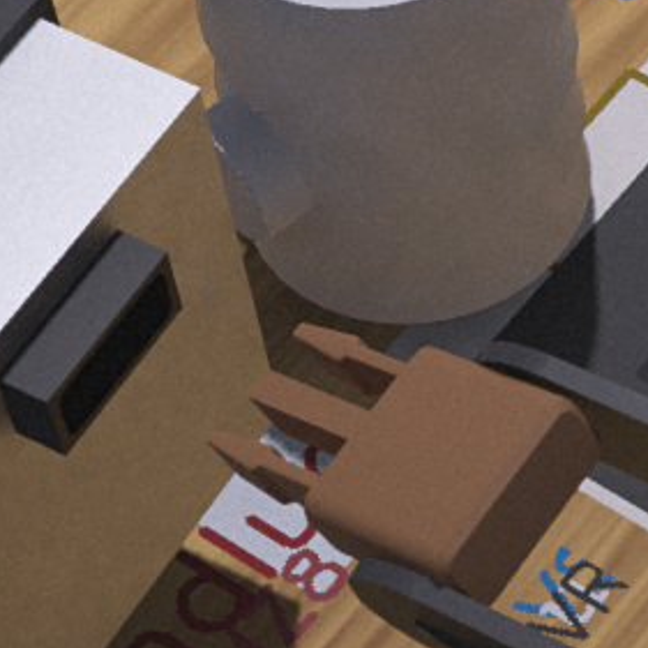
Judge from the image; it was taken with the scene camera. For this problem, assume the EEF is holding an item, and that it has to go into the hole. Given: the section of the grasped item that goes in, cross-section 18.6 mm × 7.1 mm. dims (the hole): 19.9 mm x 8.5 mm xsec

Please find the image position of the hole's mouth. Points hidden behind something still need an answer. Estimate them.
(116, 353)
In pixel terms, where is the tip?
(272, 400)
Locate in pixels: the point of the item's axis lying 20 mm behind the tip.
(385, 448)
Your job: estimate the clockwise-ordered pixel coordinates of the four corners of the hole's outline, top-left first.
(162, 267), (174, 309), (70, 441), (56, 399)
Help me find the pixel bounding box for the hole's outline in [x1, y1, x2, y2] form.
[56, 267, 174, 441]
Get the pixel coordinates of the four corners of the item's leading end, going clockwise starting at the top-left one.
(302, 321), (336, 359), (242, 479), (205, 441)
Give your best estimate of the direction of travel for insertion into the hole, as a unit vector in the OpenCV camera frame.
[-0.89, -0.36, 0.27]
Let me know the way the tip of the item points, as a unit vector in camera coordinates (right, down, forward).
[-0.73, -0.18, 0.66]
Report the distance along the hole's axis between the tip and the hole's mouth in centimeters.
2.2 cm
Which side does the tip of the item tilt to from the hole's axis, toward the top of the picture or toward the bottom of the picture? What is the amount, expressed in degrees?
1 degree down
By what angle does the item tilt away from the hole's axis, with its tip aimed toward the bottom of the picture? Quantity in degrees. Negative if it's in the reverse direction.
1
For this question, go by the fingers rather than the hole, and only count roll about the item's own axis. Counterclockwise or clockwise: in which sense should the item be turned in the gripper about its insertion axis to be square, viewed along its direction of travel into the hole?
Counterclockwise
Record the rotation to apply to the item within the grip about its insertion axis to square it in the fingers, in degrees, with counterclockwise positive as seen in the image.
+5°
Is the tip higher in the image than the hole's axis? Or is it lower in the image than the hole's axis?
higher
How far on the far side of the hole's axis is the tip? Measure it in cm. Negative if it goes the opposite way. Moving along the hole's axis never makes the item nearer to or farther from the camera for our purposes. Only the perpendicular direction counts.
-0.5
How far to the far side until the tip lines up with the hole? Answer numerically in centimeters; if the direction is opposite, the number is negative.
0.5
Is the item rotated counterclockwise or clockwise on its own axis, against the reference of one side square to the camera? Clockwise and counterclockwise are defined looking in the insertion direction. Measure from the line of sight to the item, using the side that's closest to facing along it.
clockwise
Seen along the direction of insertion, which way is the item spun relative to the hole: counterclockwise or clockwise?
It's spun counterclockwise.
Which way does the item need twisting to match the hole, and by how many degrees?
Clockwise, 8°
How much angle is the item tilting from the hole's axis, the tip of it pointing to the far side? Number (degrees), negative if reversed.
27
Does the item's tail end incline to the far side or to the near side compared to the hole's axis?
near side
